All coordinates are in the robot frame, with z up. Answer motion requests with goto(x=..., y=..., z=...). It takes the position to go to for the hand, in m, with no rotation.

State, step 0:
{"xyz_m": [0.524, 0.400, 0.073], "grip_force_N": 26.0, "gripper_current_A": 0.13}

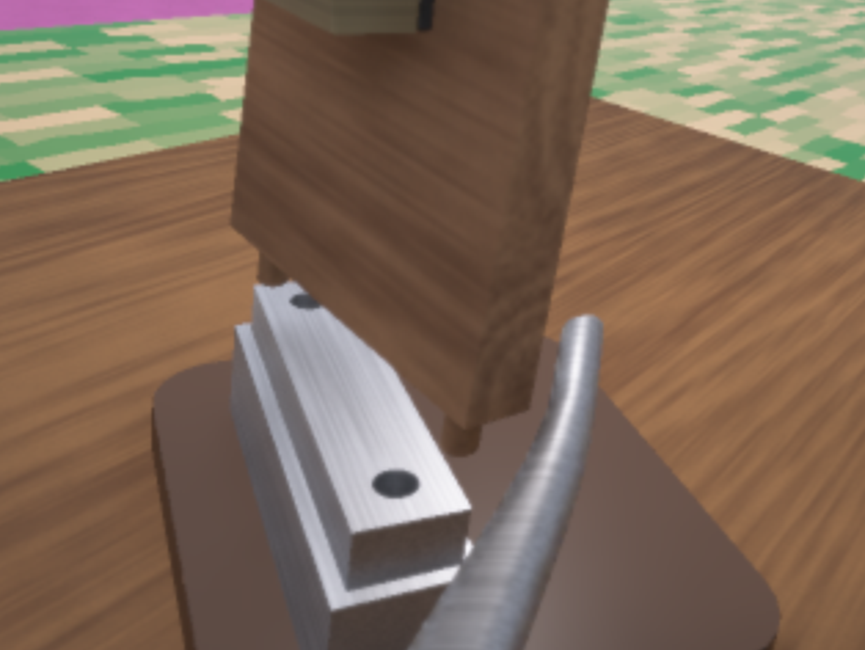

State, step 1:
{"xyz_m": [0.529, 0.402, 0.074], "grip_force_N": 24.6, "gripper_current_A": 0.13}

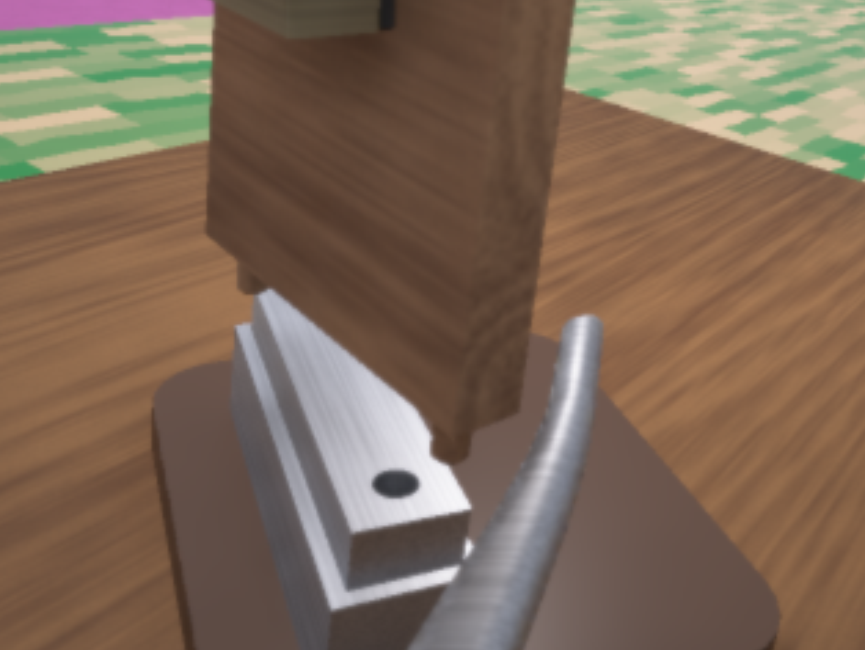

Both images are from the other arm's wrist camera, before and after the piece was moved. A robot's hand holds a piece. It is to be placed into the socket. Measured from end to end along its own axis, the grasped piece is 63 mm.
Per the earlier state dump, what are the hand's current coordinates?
[0.529, 0.402, 0.074]
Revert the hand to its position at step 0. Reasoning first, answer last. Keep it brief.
Now at [0.529, 0.402, 0.074]
Move by [-0.005, -0.002, -0.001]
x: 0.529 - 0.005 = 0.524
y: 0.402 - 0.002 = 0.400
z: 0.074 - 0.001 = 0.073
Final answer: goto(x=0.524, y=0.400, z=0.073)
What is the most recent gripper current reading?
0.13 A
